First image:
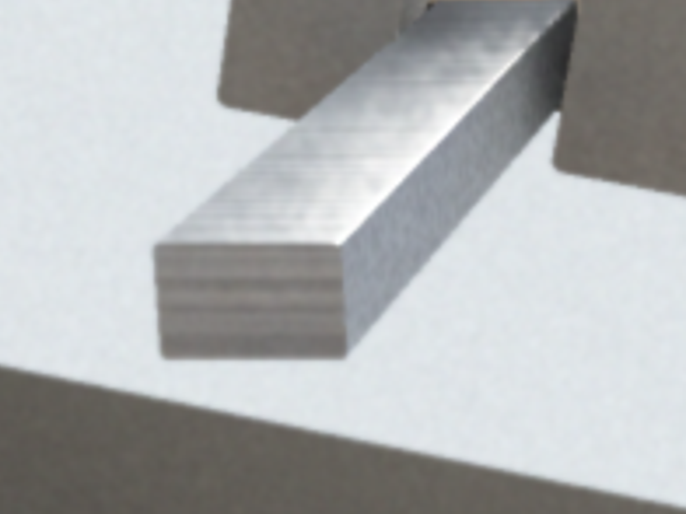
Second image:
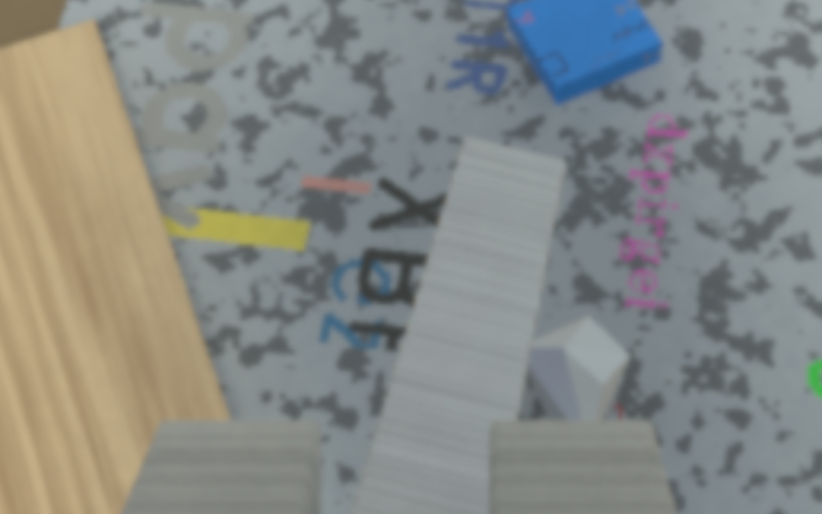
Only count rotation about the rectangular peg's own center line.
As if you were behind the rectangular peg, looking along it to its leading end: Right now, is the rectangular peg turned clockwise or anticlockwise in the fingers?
clockwise

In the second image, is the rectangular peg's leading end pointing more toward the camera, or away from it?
away

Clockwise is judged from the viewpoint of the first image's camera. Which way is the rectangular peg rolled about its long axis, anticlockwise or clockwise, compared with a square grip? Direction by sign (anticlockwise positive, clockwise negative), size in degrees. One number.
12

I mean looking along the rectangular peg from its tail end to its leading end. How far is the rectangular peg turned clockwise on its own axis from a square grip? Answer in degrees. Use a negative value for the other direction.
12

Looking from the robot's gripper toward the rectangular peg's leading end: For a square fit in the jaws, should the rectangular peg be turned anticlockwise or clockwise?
anticlockwise
